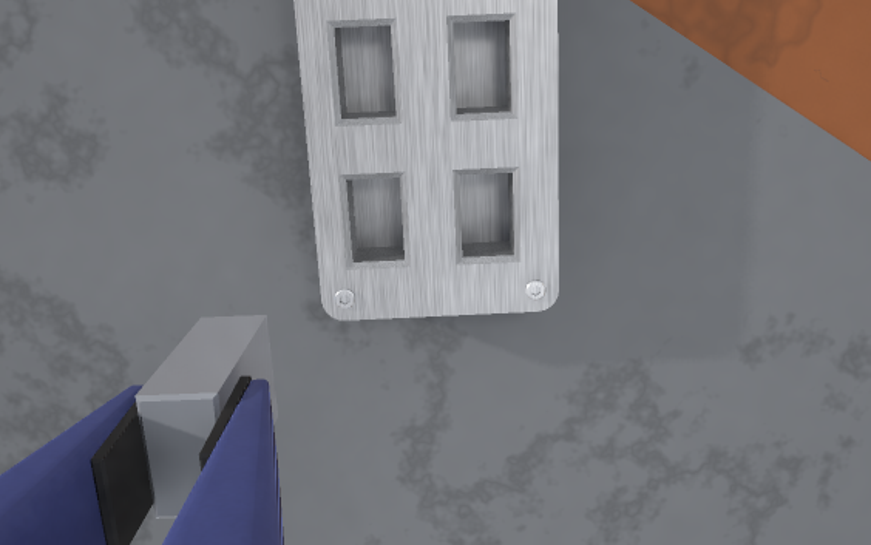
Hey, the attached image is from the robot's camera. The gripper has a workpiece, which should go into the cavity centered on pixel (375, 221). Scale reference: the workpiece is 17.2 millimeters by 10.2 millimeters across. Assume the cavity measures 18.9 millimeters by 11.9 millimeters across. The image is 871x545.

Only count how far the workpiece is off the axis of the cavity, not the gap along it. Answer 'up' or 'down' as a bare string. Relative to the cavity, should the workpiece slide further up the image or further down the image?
up
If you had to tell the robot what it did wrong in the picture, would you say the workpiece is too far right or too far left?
I'd say it's too far left.
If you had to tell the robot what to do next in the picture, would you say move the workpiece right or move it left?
I'd say move it right.
